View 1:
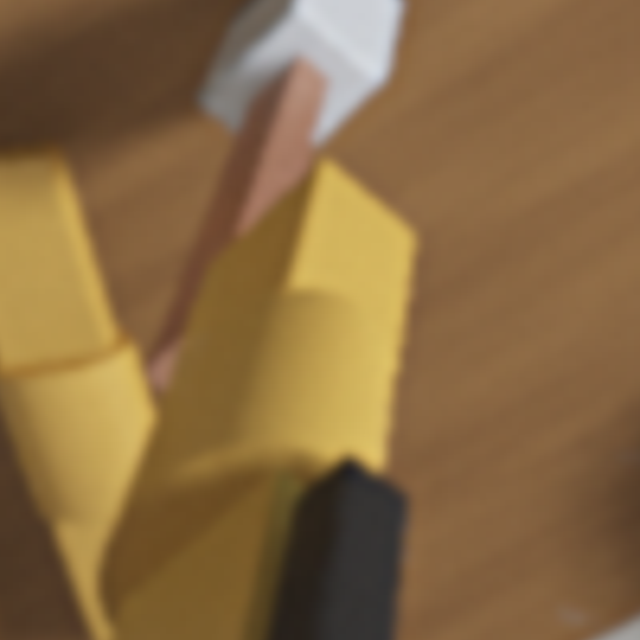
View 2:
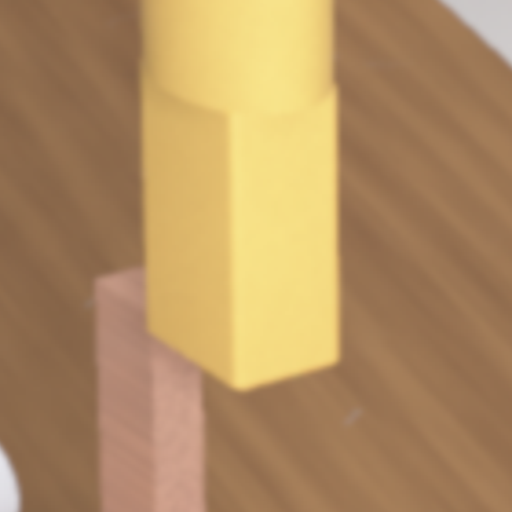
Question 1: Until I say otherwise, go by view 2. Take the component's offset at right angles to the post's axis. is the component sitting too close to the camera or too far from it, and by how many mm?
too close to the camera, 11.0 mm

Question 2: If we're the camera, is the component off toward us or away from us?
toward us

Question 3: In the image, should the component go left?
Yes

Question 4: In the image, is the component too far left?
No

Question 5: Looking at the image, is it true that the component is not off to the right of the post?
No
